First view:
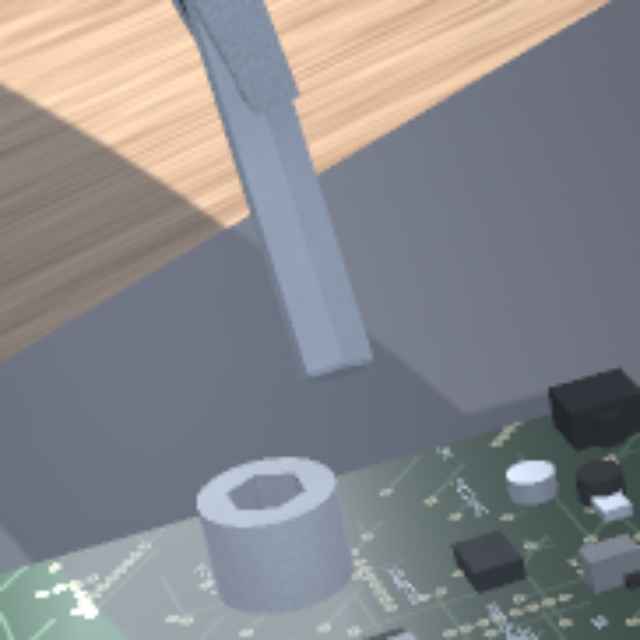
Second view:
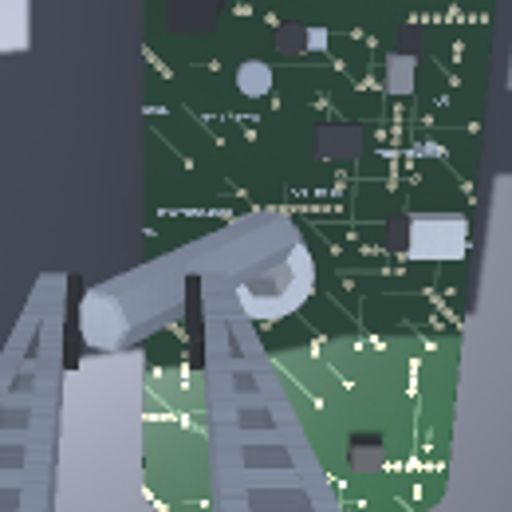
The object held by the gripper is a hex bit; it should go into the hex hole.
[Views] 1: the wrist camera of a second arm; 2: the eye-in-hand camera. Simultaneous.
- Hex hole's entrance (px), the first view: [266, 491]
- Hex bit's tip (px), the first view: [339, 373]
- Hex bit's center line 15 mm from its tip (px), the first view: [299, 248]
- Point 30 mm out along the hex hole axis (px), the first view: [210, 253]
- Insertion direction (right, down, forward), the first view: [0.07, 0.83, 0.55]
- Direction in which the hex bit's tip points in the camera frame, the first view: [0.30, 0.96, 0.02]
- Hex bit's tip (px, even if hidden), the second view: [275, 235]
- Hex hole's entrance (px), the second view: [267, 276]
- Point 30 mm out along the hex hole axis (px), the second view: [288, 346]
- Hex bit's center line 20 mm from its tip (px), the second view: [210, 267]
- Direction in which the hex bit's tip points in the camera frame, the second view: [0.56, -0.26, 0.78]
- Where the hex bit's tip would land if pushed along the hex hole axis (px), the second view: [267, 213]
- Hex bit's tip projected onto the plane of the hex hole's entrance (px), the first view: [357, 463]

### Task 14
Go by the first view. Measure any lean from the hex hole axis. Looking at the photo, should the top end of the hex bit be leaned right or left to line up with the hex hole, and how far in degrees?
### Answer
Right, 5°

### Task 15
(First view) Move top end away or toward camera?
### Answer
toward

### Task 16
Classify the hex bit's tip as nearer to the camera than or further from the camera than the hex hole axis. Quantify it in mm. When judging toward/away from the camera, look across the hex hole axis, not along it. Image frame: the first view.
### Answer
2.5 mm further

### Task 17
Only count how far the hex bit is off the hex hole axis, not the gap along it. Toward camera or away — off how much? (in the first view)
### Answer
2.5 mm away from the camera.

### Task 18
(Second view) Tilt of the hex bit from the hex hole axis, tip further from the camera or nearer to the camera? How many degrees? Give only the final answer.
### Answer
14° further
